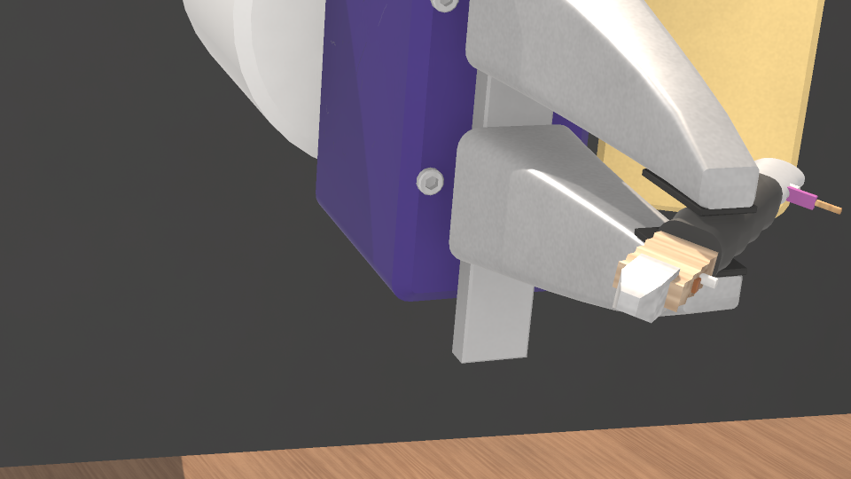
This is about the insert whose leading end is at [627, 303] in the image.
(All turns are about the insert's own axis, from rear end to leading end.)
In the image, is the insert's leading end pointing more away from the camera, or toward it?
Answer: Toward
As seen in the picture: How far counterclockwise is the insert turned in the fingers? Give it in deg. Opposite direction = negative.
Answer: -7
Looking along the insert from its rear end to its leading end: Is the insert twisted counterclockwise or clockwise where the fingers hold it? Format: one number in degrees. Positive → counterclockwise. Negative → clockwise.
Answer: 7
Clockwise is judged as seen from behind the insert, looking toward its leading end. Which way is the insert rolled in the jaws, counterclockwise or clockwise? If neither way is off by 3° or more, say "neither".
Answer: Counterclockwise
